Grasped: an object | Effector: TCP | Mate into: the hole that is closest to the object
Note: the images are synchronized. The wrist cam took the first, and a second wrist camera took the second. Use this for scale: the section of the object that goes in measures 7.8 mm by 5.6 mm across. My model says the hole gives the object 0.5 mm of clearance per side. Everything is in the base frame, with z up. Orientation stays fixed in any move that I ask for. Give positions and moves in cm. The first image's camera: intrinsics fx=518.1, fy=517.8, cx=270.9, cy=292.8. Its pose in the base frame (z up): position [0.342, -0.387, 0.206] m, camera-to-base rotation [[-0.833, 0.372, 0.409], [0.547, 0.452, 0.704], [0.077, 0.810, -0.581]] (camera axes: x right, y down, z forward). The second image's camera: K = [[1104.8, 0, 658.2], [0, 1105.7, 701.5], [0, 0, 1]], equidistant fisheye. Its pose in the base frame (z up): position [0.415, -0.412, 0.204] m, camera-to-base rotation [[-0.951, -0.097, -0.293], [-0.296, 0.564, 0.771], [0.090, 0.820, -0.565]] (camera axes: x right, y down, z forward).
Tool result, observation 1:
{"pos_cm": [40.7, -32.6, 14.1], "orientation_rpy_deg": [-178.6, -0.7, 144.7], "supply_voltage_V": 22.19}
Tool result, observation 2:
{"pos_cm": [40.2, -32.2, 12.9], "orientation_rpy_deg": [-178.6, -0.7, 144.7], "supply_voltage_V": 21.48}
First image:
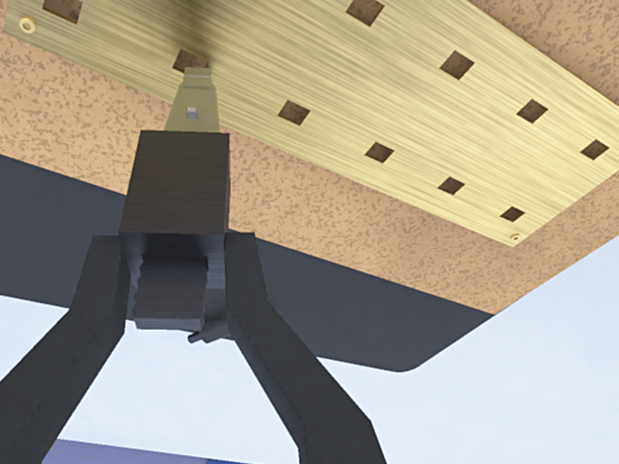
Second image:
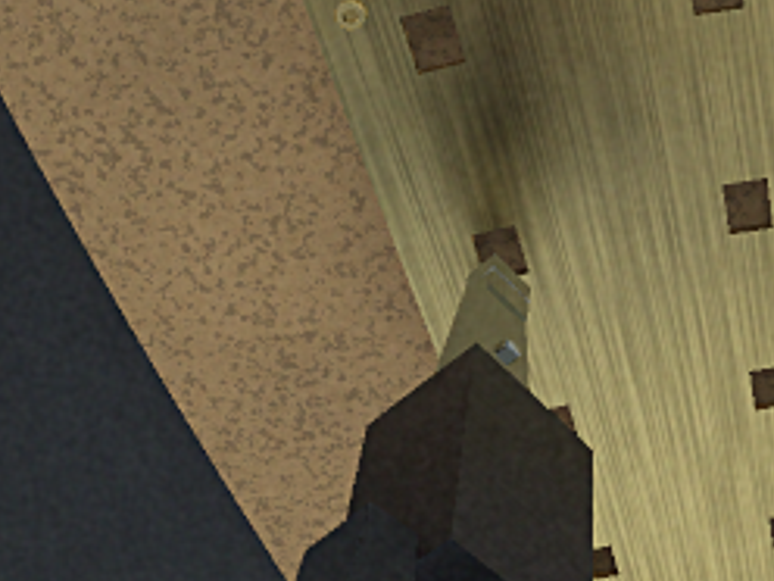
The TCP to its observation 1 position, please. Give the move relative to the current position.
[0.5, -0.4, 1.2]

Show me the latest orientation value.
[-178.6, -0.7, 144.7]

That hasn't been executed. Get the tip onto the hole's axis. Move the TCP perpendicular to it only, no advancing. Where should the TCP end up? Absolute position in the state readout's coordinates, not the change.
[40.3, -32.5, 12.9]
